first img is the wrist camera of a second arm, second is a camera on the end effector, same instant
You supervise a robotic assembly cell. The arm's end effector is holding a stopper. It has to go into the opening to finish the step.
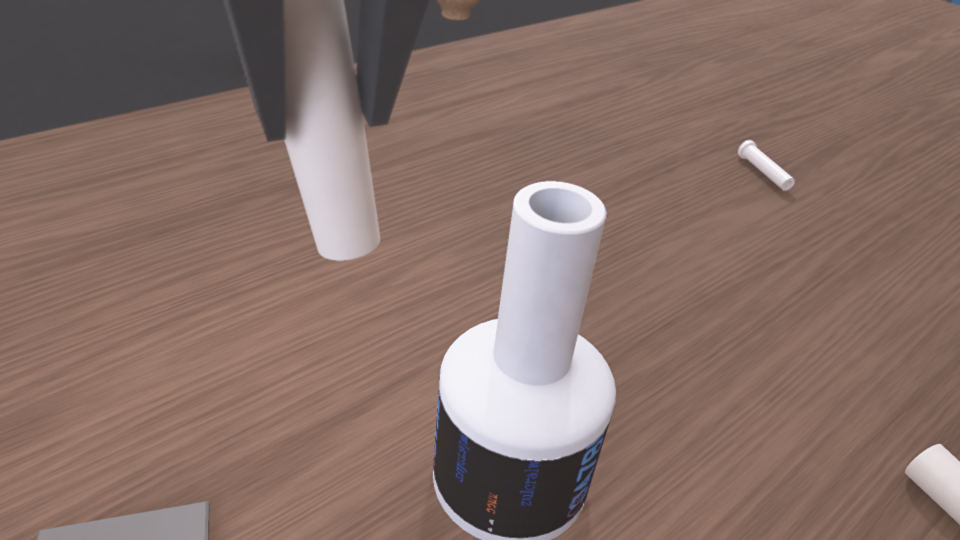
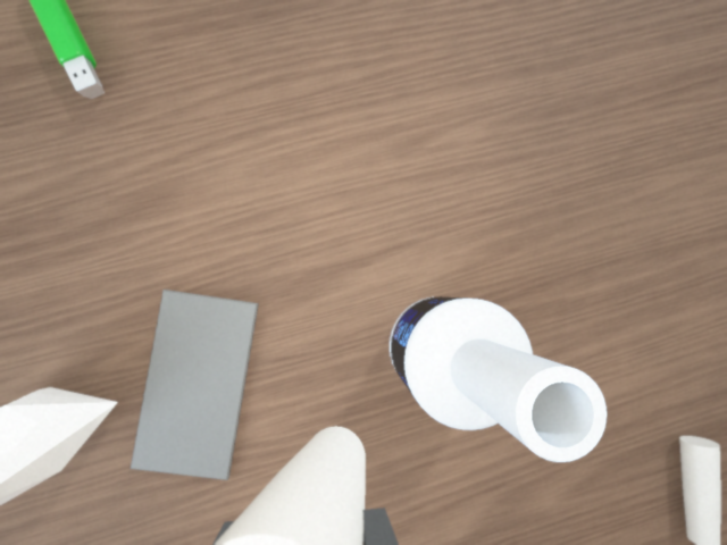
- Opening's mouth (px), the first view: (560, 205)
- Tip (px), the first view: (349, 243)
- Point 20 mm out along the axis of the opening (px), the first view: (578, 109)
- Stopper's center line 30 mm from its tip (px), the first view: (308, 58)
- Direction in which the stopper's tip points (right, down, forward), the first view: [0.08, 0.83, 0.55]
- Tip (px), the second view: (335, 458)
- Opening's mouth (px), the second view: (562, 414)
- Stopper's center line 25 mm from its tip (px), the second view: (306, 529)
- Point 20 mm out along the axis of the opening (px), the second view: (651, 463)
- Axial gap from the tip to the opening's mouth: 4 mm
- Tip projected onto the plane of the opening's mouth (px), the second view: (335, 448)
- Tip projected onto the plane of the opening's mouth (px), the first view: (349, 262)

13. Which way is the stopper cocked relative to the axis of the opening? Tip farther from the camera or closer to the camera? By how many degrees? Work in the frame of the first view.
Closer, 4.6°

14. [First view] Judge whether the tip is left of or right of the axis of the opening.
Left

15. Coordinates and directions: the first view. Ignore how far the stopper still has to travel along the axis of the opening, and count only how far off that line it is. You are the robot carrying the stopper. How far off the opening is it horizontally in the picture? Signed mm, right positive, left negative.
-36 mm

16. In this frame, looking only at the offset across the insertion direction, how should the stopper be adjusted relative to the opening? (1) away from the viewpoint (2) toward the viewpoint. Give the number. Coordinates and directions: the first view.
1

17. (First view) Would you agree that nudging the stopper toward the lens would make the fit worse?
Yes

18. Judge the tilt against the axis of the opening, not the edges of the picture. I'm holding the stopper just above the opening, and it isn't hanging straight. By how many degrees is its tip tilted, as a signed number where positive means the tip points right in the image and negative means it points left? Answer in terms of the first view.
9.9°

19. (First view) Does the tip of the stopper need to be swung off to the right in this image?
No.

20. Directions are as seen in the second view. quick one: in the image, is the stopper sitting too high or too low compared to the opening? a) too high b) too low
b

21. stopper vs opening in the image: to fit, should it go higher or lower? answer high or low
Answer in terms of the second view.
high
